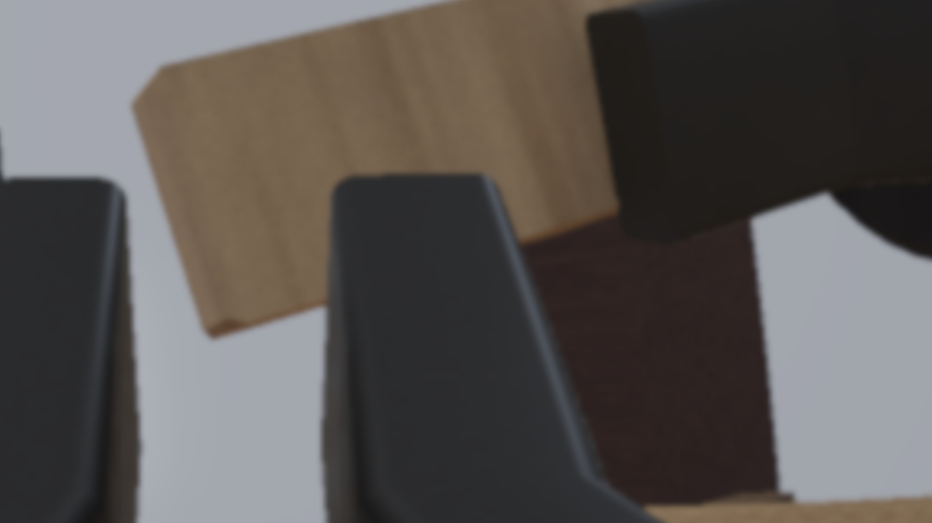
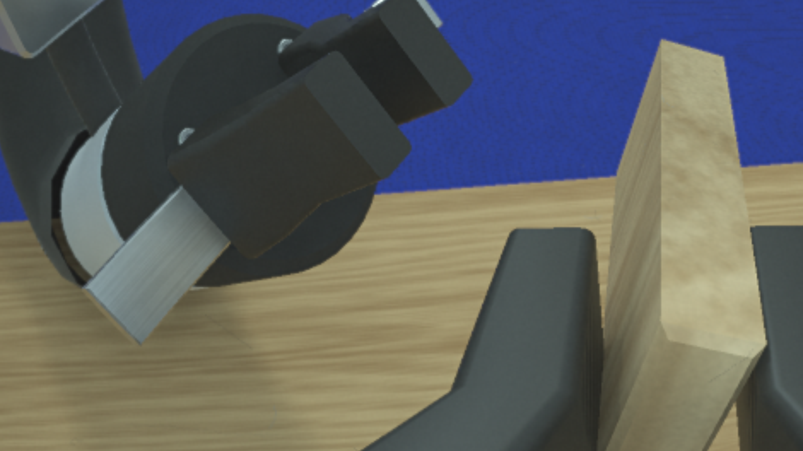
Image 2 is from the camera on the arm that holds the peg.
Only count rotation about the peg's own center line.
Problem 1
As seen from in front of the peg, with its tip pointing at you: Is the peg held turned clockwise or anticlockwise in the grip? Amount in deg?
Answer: 18° anticlockwise

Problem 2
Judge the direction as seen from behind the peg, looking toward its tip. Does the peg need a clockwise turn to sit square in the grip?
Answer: No
